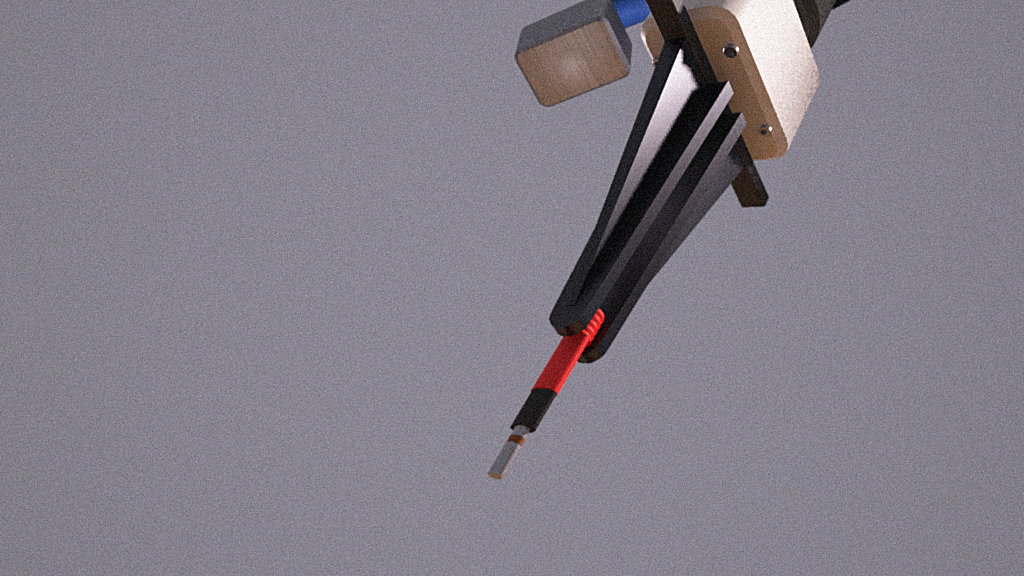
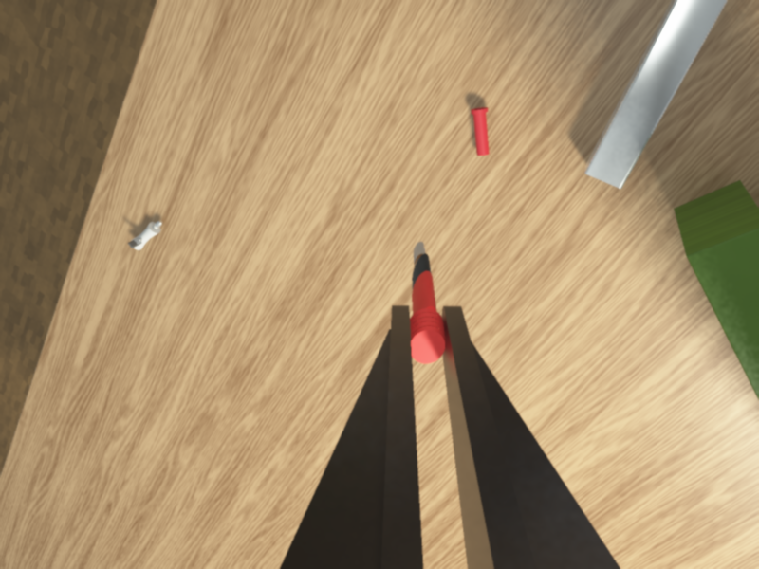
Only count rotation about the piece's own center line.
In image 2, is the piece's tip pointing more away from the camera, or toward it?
away

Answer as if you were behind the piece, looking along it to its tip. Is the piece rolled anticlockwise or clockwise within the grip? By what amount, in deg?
clockwise, 15°

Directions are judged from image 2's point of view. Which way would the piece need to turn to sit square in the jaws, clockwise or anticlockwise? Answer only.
anticlockwise

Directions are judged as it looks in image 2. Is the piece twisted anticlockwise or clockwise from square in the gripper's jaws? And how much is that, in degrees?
clockwise, 15°

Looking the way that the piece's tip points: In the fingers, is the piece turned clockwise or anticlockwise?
clockwise
